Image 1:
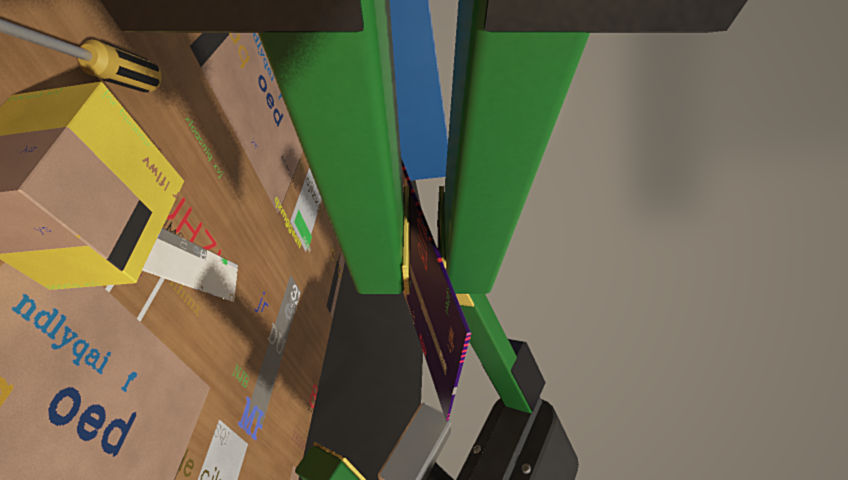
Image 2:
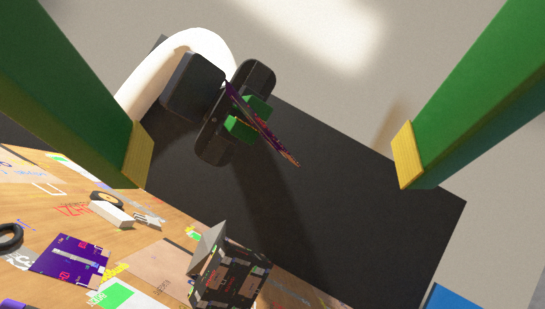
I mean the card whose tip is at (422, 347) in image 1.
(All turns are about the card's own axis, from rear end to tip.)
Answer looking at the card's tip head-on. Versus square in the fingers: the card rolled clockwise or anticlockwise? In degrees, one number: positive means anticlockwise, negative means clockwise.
-18.1
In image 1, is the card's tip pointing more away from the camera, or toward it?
away
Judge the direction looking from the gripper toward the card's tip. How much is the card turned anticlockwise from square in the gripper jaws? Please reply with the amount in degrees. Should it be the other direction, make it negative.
18.1
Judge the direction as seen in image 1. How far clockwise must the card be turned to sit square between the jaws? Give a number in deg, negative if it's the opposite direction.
18.1
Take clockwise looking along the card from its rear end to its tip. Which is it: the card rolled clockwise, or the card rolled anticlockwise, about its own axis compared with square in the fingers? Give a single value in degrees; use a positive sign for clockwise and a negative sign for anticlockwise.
-18.1
